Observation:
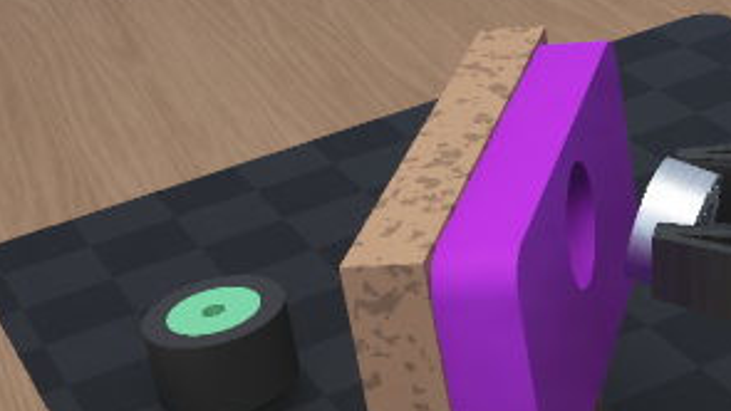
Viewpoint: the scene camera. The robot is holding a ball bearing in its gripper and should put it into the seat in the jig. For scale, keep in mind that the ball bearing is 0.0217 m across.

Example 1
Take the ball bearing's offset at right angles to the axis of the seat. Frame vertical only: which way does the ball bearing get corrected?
Toward the bottom

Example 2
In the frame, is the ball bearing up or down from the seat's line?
It's up from the line in the frame.

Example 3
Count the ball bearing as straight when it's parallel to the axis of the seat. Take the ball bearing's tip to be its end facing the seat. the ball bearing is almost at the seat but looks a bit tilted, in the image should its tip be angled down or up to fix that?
its tip should be angled down.

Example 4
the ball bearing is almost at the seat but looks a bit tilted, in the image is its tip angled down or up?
its tip is angled up.

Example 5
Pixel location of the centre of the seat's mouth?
(581, 224)

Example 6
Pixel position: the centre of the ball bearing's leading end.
(648, 217)

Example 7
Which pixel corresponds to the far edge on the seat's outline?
(594, 224)

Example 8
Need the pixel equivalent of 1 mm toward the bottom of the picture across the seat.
5.8

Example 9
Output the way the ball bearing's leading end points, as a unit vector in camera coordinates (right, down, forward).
[-0.93, -0.31, 0.20]

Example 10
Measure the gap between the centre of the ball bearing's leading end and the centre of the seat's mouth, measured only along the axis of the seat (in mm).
12.2

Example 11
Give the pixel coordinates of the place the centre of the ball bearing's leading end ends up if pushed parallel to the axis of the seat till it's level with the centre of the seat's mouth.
(578, 220)

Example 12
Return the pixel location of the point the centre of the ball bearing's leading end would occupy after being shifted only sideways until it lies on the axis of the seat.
(650, 221)
